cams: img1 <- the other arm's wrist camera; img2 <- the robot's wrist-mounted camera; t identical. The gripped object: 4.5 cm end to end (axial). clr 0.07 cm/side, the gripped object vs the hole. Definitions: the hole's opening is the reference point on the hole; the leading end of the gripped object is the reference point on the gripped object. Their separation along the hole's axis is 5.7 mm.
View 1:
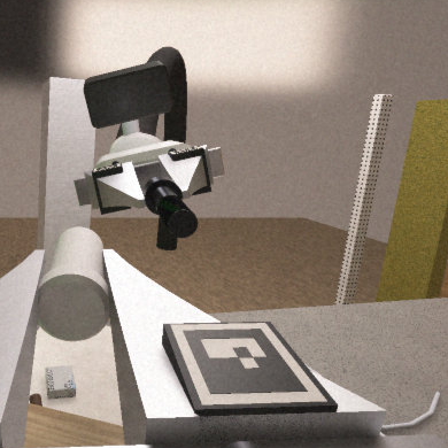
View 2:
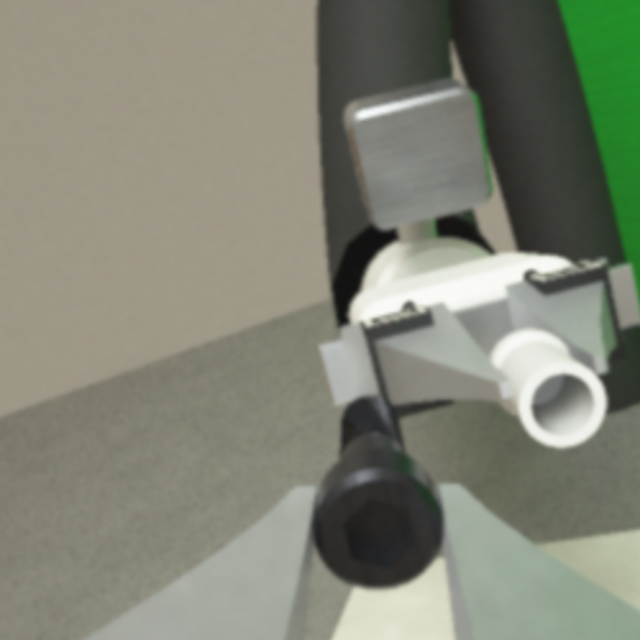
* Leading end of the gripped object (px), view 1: [183, 224]
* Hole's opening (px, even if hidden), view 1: [79, 249]
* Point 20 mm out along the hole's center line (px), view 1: [82, 225]
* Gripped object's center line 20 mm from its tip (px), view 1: [170, 208]
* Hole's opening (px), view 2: [562, 404]
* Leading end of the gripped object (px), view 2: [369, 422]
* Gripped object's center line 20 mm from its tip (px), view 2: [373, 462]
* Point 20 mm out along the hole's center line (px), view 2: [591, 433]
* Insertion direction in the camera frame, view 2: [-0.03, -0.17, 0.99]
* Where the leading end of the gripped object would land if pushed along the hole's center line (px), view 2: [370, 414]
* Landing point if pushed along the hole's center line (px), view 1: [187, 231]
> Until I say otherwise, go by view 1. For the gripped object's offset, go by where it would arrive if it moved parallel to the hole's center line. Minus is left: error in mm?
34 mm
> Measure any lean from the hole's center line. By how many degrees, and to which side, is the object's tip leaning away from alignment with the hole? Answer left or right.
2 degrees, right
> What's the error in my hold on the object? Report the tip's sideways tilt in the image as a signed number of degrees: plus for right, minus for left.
2°
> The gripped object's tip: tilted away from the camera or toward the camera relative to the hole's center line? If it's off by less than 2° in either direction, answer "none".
Toward
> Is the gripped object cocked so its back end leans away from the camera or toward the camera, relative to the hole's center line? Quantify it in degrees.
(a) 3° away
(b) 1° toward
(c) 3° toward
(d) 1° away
a
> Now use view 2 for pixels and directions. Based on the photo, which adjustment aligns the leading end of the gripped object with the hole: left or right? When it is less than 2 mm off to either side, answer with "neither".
Right
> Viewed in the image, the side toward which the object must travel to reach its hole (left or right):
Right
